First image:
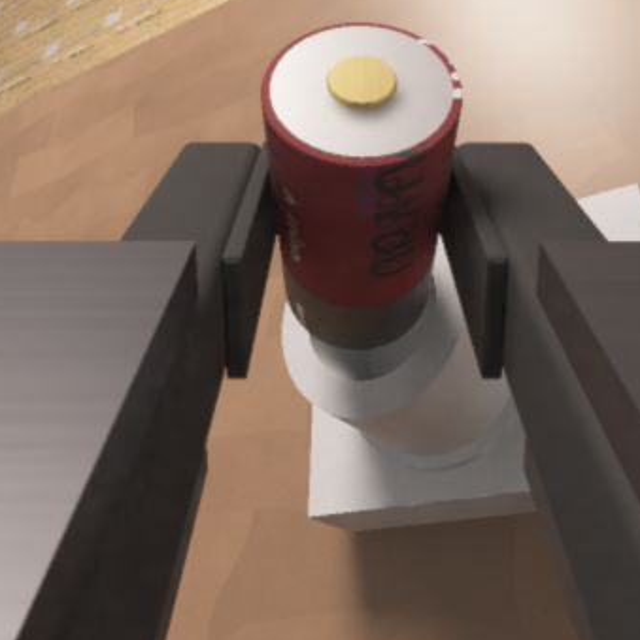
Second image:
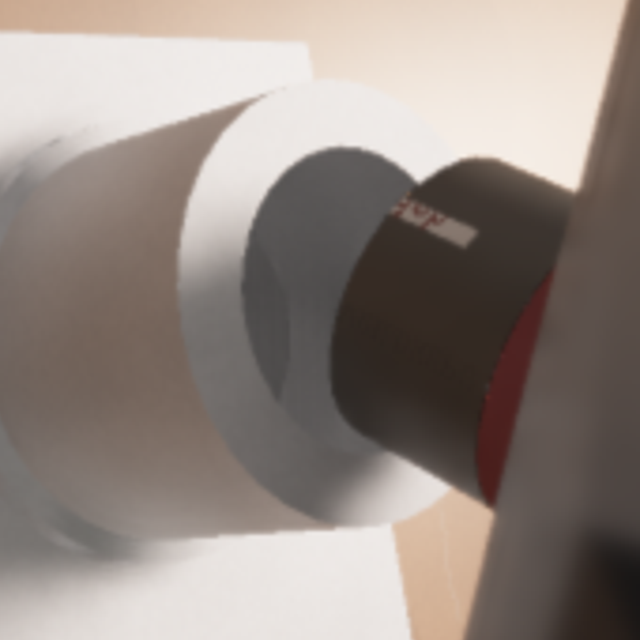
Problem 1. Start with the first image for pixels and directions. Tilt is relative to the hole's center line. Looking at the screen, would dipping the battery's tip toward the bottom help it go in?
No
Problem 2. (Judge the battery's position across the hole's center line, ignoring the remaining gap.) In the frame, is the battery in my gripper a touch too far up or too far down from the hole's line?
up
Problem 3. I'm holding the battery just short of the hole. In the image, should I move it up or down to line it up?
down
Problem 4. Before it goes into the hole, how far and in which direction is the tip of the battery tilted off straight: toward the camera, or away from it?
21.4° away from the camera
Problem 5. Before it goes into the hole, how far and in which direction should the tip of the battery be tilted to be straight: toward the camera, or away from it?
21.4° toward the camera
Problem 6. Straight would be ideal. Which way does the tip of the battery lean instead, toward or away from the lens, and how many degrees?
Away from the lens, 21.4°
